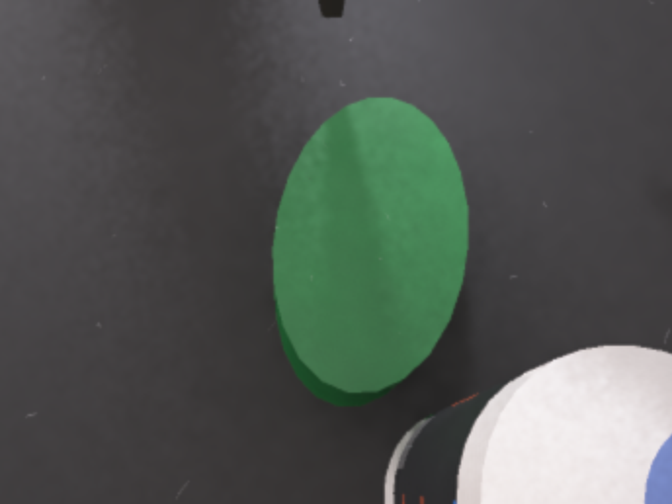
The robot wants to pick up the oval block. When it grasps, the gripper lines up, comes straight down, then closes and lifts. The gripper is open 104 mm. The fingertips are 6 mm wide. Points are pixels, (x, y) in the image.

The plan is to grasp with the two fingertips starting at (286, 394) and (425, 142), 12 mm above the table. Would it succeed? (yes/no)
yes
